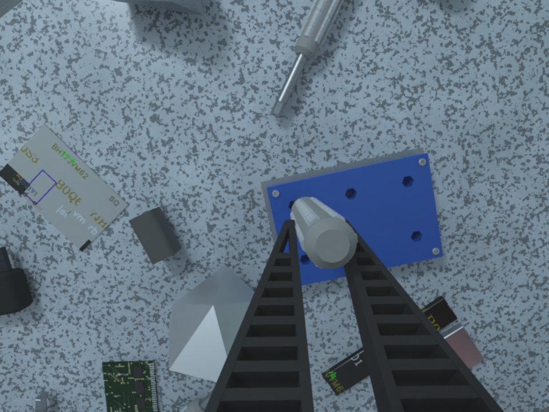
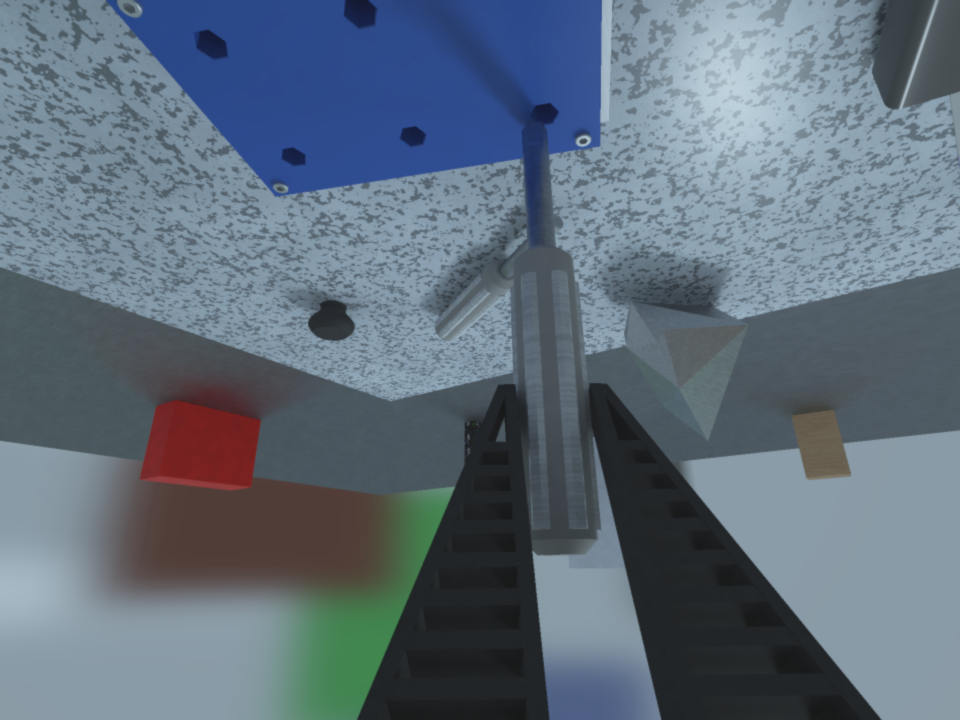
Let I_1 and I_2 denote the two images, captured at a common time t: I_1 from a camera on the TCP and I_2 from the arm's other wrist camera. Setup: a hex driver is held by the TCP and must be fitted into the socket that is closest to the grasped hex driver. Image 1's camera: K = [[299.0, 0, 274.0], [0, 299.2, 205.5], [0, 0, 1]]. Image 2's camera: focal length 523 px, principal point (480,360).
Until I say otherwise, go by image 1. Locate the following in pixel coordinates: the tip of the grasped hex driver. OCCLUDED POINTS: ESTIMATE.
(298,202)
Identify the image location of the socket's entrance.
(294,206)
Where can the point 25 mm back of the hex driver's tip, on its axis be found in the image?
(302,206)
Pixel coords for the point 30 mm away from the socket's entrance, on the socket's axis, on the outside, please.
(297,211)
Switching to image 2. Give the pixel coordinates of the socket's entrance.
(544,114)
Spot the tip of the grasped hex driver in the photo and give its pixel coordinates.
(534,129)
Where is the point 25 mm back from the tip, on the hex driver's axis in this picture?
(538,195)
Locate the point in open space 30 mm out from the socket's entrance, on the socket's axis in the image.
(550,195)
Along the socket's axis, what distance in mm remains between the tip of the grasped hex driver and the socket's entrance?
2.5 mm
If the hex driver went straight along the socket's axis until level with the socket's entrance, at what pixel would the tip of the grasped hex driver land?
(533,123)
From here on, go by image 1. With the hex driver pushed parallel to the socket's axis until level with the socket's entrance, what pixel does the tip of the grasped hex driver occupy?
(298,201)
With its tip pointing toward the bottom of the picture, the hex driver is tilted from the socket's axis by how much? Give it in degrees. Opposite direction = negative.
0
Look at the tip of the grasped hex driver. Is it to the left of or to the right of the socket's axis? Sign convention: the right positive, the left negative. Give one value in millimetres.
2.8
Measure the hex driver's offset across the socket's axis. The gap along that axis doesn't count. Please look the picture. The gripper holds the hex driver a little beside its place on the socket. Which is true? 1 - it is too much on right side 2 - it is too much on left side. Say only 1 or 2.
1
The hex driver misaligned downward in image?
No
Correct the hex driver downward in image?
Yes
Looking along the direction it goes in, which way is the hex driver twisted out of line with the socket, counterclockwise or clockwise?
It's twisted 12° clockwise out of line.
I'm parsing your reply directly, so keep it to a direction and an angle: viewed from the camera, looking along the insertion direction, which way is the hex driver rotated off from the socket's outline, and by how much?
clockwise 12°
